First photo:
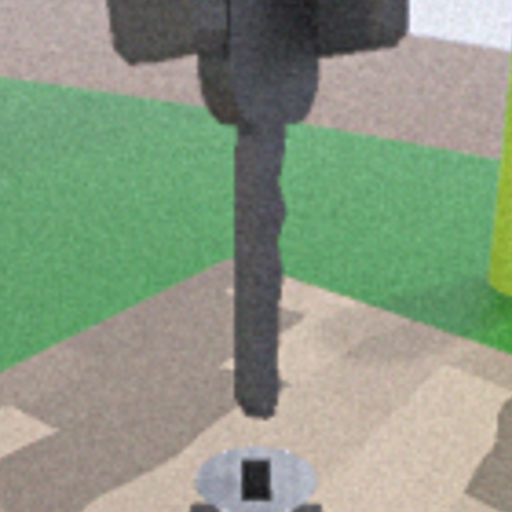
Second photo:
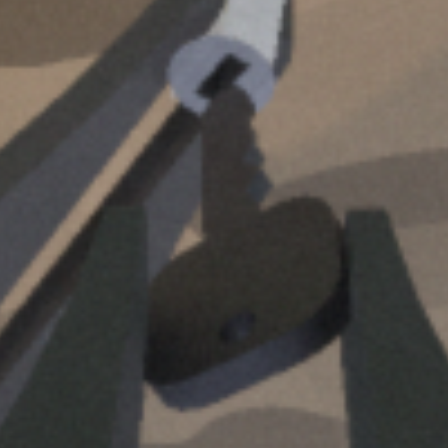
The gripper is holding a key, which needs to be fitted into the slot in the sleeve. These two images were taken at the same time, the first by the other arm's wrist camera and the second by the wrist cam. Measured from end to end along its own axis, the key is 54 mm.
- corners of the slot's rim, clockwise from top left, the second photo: x=228, y=51, x=250, y=65, x=215, y=105, x=193, y=92
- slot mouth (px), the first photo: x=255, y=480
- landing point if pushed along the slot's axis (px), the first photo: x=260, y=463
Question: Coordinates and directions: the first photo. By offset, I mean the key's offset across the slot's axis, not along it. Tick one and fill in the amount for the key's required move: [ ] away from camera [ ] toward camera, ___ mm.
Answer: Toward camera, 3.3 mm
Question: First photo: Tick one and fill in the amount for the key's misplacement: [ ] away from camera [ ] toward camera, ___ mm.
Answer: Away from camera, 3.3 mm
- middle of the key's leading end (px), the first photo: x=260, y=416
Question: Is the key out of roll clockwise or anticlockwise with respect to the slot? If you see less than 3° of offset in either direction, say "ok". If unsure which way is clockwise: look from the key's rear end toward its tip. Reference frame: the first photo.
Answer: clockwise
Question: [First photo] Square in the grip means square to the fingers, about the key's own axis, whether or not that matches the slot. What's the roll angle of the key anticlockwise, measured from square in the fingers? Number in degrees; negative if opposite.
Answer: 30
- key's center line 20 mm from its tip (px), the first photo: x=261, y=235
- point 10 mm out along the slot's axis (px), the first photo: x=255, y=402
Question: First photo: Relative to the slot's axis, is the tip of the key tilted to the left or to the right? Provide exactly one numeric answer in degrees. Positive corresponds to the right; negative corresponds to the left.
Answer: 0
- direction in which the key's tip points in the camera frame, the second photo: [-0.05, -0.43, 0.90]
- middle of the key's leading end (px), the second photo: x=232, y=96
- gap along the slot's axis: 6.2 mm
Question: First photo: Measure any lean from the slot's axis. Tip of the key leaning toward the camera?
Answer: Yes
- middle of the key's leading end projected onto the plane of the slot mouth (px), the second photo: x=238, y=64
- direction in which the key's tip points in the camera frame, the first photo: [-0.01, 0.97, 0.23]
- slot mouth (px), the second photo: x=221, y=78
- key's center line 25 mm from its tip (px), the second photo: x=239, y=203
